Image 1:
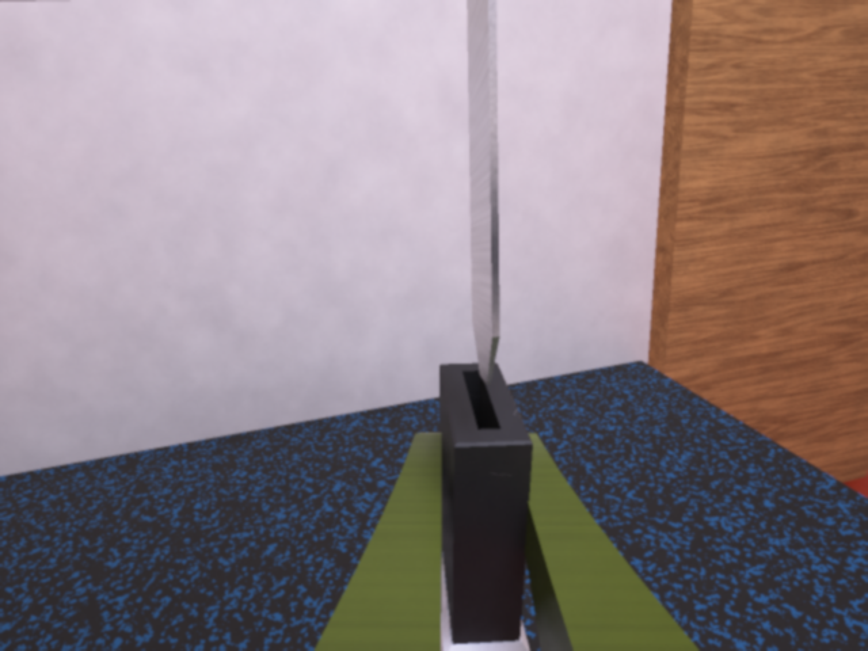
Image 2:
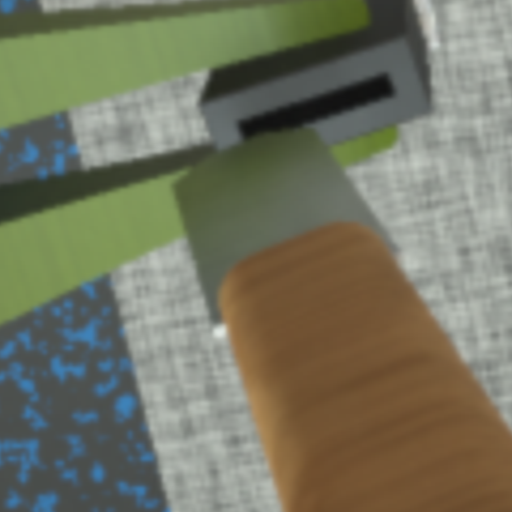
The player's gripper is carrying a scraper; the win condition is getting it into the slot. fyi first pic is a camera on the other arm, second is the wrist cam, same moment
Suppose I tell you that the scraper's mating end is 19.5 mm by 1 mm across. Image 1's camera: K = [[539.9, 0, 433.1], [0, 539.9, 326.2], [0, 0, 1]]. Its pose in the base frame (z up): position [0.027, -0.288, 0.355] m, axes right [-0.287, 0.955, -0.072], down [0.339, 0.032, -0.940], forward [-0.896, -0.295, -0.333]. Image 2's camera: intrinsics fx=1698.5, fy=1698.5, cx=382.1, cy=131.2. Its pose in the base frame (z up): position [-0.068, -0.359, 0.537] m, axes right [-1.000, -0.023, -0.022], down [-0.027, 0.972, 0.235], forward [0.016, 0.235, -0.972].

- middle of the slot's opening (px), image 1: (479, 396)
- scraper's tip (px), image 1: (484, 379)
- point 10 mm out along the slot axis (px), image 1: (480, 342)
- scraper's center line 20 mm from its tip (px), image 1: (483, 245)
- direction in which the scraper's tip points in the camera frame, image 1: [0.03, 0.99, 0.13]
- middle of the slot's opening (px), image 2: (315, 108)
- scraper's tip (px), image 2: (237, 145)
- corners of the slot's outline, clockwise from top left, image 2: (235, 122), (388, 71), (396, 95), (244, 146)
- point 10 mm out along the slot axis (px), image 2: (312, 130)
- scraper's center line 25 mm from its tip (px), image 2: (260, 192)
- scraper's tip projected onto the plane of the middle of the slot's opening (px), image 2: (242, 127)
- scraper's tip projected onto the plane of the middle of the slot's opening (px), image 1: (483, 427)

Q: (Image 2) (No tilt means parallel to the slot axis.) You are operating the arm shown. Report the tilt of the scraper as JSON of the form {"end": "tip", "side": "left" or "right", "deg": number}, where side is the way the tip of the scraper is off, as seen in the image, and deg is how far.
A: {"end": "tip", "side": "left", "deg": 10}

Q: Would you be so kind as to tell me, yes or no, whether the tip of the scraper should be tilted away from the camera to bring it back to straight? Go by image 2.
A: No

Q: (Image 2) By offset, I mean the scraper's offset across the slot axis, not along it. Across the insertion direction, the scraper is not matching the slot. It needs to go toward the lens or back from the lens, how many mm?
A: Toward the lens, 5 mm.

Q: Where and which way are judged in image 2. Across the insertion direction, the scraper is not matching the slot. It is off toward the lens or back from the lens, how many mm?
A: Back from the lens, 5 mm.

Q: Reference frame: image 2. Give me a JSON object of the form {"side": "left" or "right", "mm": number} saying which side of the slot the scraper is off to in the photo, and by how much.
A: {"side": "left", "mm": 9}

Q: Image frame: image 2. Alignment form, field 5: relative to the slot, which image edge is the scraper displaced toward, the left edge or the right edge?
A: Left edge
